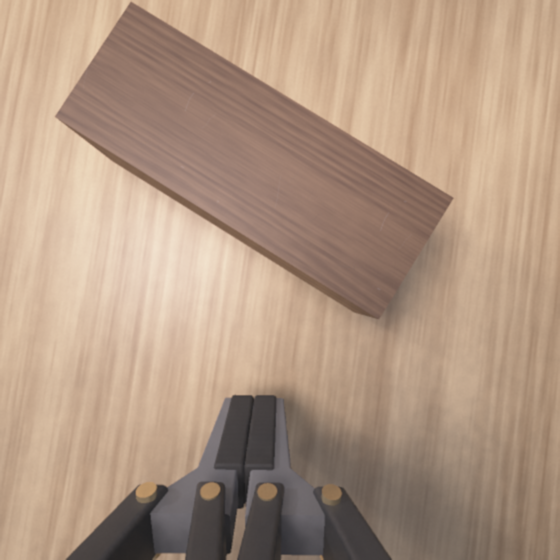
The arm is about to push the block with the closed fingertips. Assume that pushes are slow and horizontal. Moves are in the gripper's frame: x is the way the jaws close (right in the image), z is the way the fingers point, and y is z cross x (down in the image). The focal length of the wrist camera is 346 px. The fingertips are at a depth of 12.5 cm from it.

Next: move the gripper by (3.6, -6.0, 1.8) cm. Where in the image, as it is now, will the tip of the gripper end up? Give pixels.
(353, 240)

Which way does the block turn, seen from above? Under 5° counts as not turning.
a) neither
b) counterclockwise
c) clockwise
b

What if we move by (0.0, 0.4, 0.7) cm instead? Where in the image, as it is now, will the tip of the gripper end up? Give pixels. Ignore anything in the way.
(256, 410)

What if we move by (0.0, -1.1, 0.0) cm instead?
(254, 385)

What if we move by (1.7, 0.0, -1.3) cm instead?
(304, 437)
